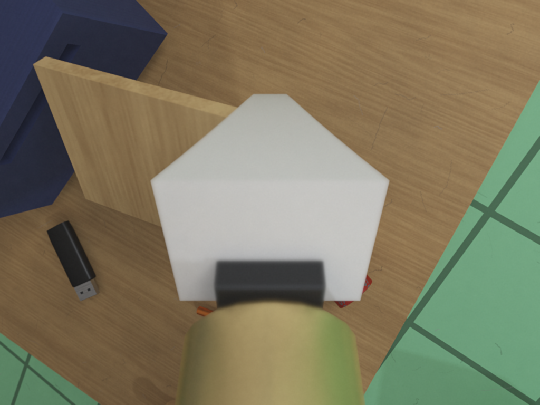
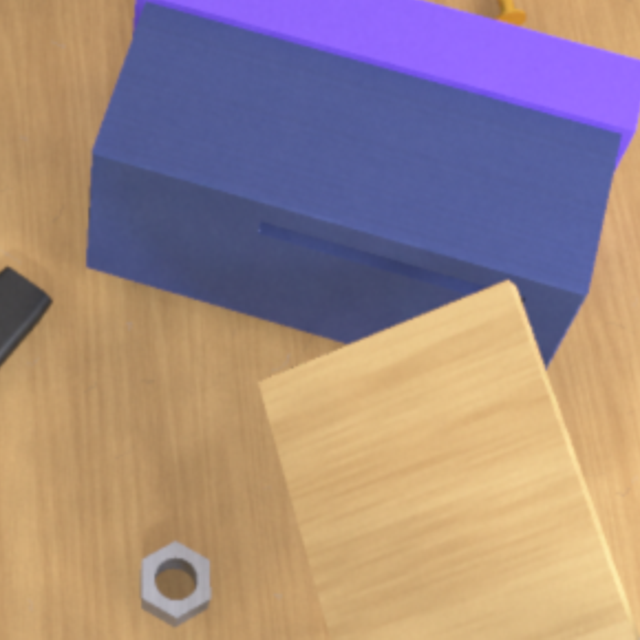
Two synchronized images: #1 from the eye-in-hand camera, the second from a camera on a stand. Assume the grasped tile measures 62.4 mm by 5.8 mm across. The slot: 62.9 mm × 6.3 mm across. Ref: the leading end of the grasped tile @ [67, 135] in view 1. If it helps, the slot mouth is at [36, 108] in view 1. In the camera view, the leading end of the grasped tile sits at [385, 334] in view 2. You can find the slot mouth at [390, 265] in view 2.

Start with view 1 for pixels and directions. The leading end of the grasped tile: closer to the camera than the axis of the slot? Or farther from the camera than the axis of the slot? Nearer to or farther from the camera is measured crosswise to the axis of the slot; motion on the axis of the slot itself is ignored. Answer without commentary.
Closer
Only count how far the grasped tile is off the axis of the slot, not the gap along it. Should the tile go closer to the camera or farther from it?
Farther
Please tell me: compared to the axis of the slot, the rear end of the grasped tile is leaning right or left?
Right
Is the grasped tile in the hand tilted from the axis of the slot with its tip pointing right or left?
Left
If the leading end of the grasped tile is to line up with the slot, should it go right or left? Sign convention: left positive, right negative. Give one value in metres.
0.0020
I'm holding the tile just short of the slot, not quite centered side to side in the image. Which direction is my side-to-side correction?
Leftward.
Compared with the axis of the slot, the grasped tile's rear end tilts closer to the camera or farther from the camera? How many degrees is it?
Closer, 19 degrees
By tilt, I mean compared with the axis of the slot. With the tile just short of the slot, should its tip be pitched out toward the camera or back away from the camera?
Out toward the camera
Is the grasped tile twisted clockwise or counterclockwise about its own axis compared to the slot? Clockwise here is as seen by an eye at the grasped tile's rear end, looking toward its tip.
Counterclockwise
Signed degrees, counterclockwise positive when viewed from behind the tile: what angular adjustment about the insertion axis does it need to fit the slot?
-30
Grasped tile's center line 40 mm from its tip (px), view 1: [155, 164]
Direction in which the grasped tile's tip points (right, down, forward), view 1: [-0.91, -0.30, 0.30]
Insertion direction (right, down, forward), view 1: [-0.68, -0.73, 0.12]
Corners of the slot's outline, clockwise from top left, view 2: [260, 221], [526, 298], [520, 309], [257, 233]
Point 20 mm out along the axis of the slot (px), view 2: [370, 341]
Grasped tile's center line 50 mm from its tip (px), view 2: [451, 545]
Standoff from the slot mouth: 0.0175 m
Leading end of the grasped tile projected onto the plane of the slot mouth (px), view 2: [402, 268]
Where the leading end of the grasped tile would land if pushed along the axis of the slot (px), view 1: [39, 103]
